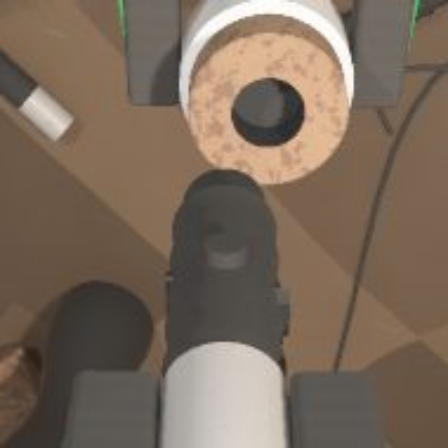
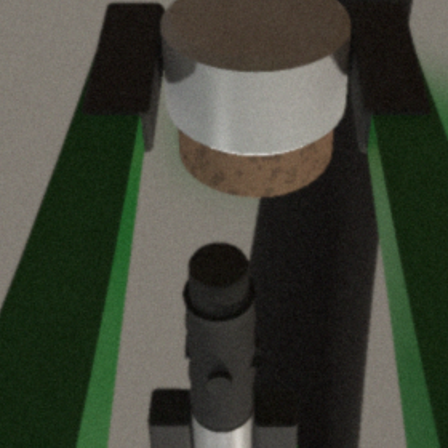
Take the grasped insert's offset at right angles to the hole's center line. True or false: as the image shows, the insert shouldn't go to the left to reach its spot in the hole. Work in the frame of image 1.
True
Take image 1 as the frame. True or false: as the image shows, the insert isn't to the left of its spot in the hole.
False
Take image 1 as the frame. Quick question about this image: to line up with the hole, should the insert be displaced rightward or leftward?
It should be displaced rightward.
